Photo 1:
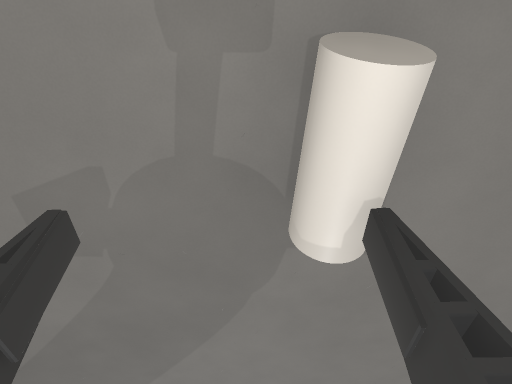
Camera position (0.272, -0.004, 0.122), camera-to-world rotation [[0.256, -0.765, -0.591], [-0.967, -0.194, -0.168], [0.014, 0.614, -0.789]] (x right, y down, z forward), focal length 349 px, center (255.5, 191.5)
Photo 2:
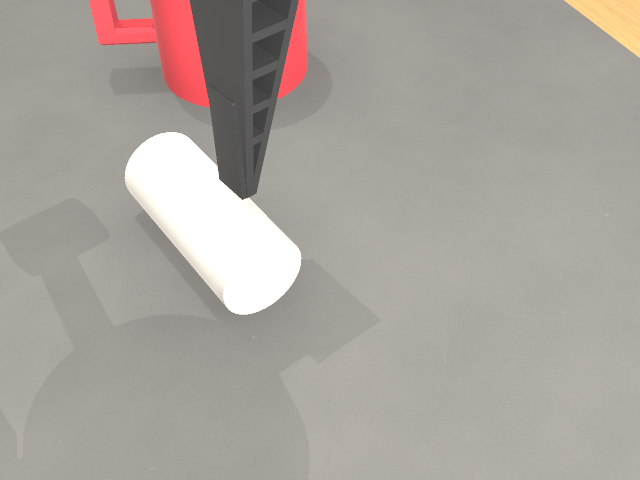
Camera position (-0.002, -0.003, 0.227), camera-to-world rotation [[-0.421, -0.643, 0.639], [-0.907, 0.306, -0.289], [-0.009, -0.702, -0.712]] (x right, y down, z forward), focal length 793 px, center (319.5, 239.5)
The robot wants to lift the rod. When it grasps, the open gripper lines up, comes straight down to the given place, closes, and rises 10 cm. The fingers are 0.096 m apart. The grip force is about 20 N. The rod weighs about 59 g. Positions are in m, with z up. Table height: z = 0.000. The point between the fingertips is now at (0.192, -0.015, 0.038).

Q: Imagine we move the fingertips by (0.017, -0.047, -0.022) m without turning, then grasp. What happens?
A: It's held firmly, and lifts cleanly.

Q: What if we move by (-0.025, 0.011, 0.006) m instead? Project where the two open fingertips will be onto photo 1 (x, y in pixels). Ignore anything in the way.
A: (38, 283) and (310, 281)

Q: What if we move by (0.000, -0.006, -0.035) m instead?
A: (124, 170) and (357, 169)

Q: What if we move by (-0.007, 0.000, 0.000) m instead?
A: (75, 241) and (356, 239)
